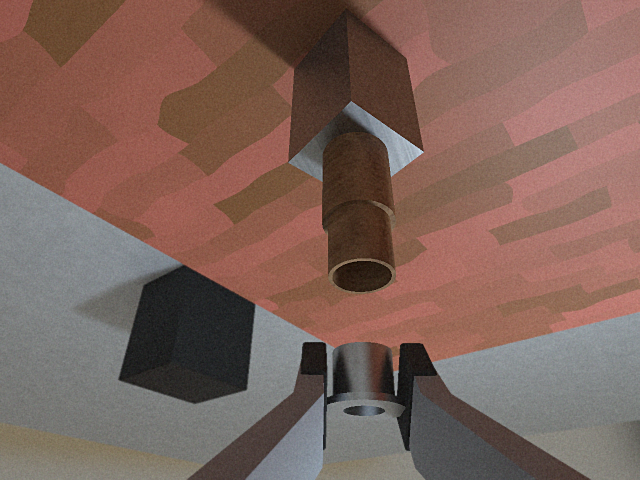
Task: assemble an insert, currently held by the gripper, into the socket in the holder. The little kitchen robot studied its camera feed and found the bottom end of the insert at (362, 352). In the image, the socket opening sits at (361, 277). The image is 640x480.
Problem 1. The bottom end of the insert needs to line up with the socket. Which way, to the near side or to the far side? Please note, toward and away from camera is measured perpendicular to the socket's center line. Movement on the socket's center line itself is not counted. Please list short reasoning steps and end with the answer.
Leading end at (362, 352), socket at (361, 277)
Gap along the axis ≈ 25.4 mm
Pushed straight in, it lands at (358, 280)
Its miss has a component of 2.7 px to the far side
Scale that way ≈ 1.57 px/mm
Offset = 2.7 / 1.57 = 1.7 mm
=> Near side
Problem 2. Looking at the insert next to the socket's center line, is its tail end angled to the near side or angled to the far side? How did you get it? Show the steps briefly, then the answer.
Leading end at (362, 352)
10 mm back along its center line: (363, 386)
If it were straight, that would be at (363, 385)
The difference has a component of 0.5 px to the far side
At about 1.16 px/mm, that's 0.5 / 1.16 = 0.4 mm
Its tail end leans asin(0.4 / 10) = 2° that way, so its leading end points to the near side
=> Far side
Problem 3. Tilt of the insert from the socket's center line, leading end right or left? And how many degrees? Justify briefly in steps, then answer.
Leading end at (362, 352)
10 mm back along its center line: (363, 386)
If it were straight, that would be at (363, 385)
The difference has a component of 0.7 px left
At about 3.49 px/mm, that's 0.7 / 3.49 = 0.2 mm
Its tail end leans asin(0.2 / 10) = 1° that way, so its leading end points right
=> Right, 1 degree
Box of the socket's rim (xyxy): [332, 260, 391, 291]
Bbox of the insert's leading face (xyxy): [332, 341, 391, 362]
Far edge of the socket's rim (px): (362, 291)
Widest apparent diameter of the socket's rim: 59 px
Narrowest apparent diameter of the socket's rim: 31 px
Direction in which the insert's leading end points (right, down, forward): [0.02, -0.83, 0.55]
